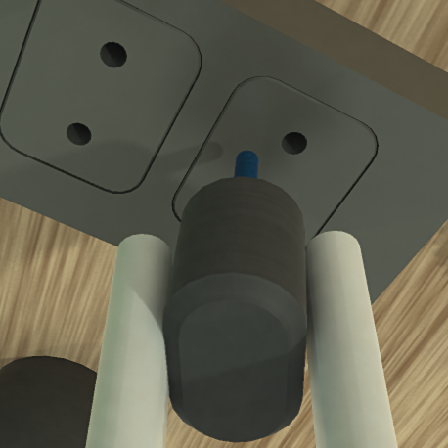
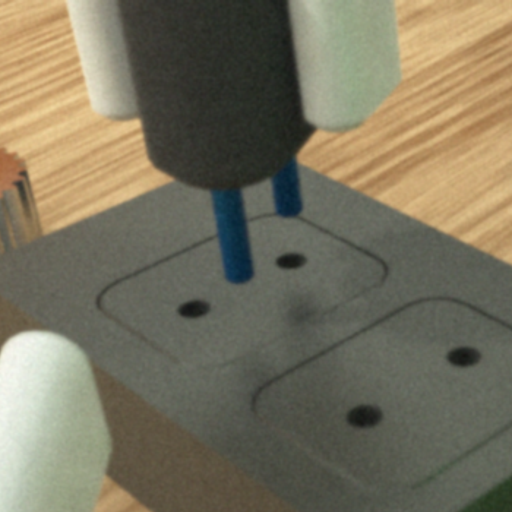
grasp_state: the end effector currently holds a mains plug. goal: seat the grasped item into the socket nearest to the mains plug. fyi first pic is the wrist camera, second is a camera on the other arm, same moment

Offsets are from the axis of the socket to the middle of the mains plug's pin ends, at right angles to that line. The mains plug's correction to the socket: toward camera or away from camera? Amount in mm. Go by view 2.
Away from camera, 1.8 mm.

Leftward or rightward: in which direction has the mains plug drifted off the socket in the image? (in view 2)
Rightward

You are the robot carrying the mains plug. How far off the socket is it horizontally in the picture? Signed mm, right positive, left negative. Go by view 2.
+4.2 mm

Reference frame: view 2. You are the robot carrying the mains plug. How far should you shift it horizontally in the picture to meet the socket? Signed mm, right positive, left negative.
-4.2 mm

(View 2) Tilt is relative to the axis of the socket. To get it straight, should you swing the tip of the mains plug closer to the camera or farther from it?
closer

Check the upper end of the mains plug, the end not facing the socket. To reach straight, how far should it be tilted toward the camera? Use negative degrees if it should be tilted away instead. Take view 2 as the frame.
-2°

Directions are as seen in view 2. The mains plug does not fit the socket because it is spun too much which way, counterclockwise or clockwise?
counterclockwise

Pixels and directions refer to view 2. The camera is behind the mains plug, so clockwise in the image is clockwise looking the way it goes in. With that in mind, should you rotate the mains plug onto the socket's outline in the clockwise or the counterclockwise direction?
Rotate it in the clockwise direction.

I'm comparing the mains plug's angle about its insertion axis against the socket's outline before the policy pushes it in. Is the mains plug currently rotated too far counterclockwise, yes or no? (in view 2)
Yes.
